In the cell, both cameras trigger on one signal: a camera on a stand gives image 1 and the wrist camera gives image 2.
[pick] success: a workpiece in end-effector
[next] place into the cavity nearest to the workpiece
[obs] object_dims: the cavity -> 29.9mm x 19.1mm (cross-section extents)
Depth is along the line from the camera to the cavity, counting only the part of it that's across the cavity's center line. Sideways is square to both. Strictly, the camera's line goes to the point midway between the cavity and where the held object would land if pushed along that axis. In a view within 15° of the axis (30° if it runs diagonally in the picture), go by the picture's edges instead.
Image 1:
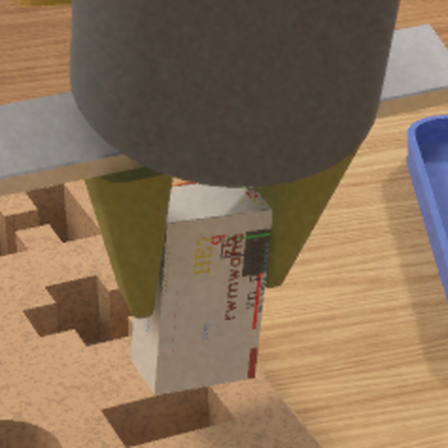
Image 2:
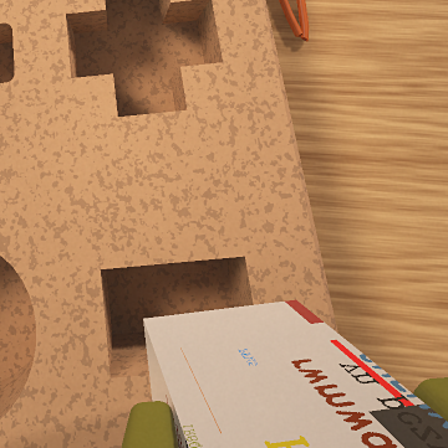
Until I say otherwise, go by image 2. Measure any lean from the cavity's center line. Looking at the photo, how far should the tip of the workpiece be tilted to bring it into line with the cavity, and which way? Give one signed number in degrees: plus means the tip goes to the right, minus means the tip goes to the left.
4°
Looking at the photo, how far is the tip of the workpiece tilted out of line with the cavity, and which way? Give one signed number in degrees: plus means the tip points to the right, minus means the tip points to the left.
-4°
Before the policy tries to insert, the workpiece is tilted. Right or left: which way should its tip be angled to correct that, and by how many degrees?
Right, 4 degrees
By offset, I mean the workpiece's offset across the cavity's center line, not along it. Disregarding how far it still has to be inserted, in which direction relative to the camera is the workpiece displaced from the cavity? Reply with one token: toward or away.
away
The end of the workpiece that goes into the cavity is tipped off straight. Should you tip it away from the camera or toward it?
away
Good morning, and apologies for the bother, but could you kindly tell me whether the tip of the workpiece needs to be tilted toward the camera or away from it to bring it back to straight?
Away
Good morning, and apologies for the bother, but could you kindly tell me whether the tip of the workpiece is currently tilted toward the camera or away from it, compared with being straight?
Toward
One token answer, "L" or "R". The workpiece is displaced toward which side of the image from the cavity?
R
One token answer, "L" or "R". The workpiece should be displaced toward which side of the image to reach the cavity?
L
